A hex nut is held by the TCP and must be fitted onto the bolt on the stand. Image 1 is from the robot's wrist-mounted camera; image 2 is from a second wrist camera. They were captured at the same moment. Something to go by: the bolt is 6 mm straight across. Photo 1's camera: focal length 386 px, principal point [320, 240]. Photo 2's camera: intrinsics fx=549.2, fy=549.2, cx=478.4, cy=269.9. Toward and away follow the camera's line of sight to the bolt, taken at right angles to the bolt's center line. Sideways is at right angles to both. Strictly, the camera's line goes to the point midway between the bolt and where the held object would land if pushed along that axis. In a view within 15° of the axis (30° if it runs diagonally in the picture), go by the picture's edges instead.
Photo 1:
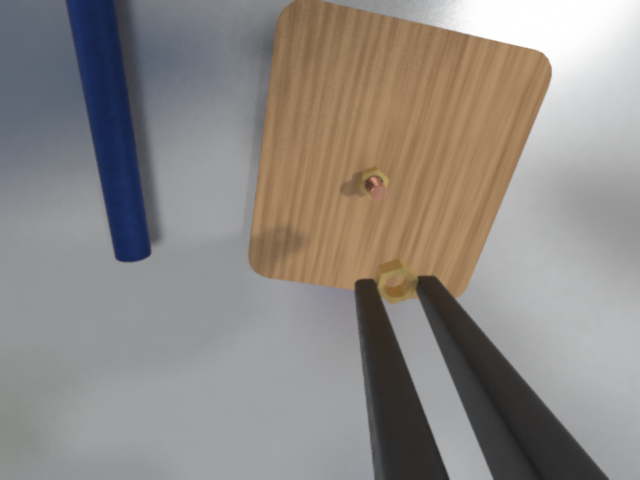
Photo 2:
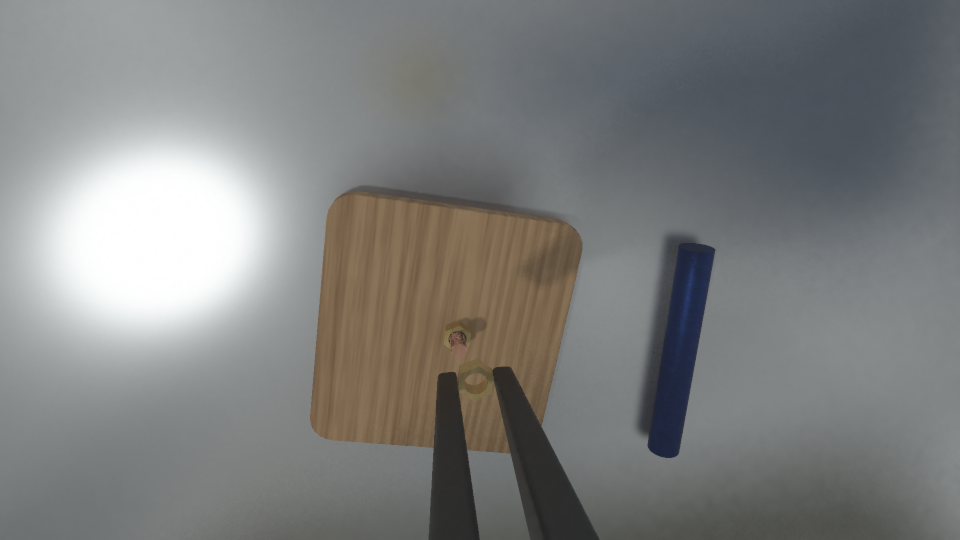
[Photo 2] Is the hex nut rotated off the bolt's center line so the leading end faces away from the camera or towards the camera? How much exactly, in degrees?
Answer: 0.0°
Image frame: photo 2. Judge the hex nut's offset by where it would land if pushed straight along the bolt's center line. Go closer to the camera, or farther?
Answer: Farther.
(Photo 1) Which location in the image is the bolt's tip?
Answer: [379, 193]
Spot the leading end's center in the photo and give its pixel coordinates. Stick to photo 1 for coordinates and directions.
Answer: [393, 276]
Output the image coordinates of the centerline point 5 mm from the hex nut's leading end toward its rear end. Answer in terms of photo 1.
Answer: [397, 286]
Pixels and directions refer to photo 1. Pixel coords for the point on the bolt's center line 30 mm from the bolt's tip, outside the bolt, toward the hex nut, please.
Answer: [399, 229]
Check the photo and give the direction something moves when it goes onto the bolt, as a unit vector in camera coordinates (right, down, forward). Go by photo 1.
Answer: [-0.04, -0.43, 0.90]
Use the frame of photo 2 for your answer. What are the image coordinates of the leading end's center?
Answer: [474, 374]
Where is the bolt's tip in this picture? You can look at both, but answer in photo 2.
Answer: [459, 351]
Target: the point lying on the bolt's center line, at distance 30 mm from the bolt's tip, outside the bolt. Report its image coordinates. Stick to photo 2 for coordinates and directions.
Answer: [466, 396]
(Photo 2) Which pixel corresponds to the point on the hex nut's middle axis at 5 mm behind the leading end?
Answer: [475, 383]
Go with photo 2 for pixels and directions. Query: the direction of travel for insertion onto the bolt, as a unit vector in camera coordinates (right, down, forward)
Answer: [-0.10, -0.32, 0.94]
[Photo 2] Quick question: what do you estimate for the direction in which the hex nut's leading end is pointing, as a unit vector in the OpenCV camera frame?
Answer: [-0.10, -0.32, 0.94]
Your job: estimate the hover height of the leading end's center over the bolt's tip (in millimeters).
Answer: 35.9 mm
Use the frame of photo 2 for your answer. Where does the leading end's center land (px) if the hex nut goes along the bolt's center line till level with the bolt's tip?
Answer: [464, 323]
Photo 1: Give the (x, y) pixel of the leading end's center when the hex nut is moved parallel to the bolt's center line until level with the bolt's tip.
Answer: [371, 223]
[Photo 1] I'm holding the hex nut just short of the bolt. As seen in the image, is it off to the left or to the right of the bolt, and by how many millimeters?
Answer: To the left, 6.7 mm
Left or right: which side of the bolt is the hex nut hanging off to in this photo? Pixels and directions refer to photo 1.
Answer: left
